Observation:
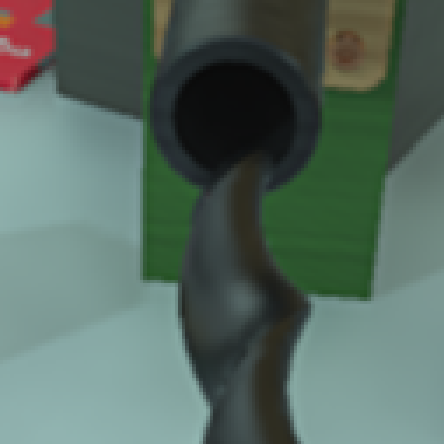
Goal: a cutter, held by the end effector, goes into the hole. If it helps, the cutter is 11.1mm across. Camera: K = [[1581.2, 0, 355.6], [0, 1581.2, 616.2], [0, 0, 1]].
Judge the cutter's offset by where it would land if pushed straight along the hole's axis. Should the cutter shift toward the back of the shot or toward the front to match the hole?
Toward the front

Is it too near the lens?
No

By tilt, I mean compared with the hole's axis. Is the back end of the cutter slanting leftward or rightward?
It slants rightward.

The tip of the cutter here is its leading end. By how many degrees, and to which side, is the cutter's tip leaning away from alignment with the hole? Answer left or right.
7 degrees, left

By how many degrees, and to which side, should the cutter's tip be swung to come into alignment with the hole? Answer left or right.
7 degrees, right
